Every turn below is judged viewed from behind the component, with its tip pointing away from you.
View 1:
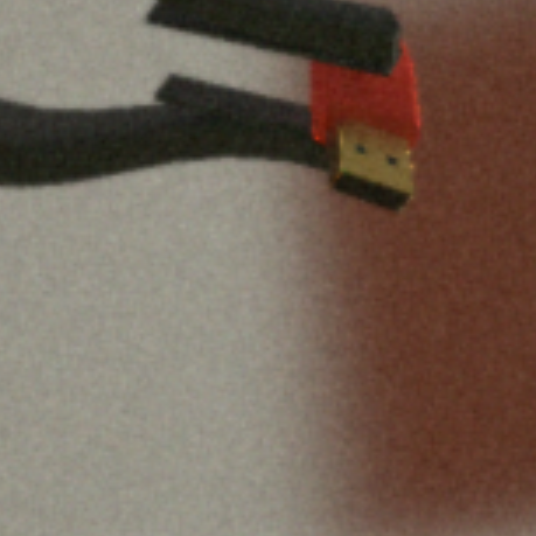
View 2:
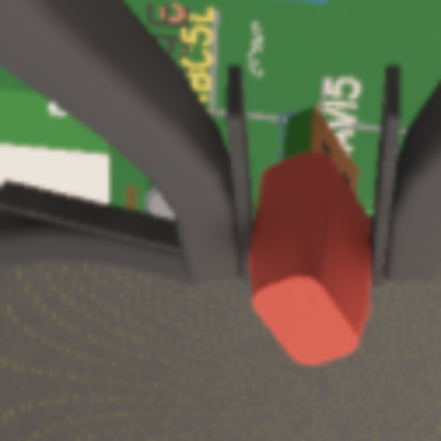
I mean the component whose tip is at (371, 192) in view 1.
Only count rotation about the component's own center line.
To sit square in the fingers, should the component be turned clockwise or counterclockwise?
Clockwise
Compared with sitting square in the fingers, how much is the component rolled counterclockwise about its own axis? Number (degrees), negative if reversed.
+29
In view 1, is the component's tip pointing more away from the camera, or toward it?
Toward
